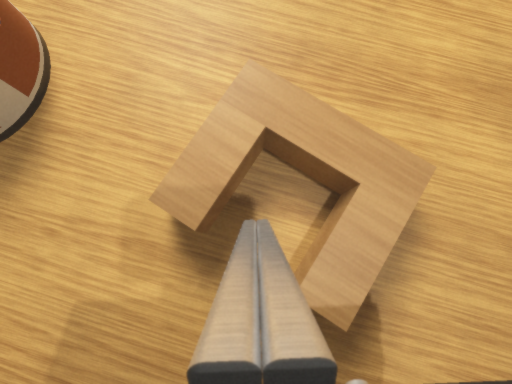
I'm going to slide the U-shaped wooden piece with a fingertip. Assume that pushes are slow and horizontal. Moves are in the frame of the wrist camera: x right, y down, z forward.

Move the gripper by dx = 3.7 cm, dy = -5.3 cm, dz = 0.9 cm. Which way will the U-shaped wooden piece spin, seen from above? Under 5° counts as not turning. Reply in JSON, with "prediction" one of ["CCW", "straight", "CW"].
{"prediction": "straight"}

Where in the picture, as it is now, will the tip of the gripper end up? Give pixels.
[337, 115]

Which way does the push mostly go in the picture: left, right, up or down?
up

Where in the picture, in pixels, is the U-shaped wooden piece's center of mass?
[296, 178]

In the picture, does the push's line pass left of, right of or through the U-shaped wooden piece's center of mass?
Through it
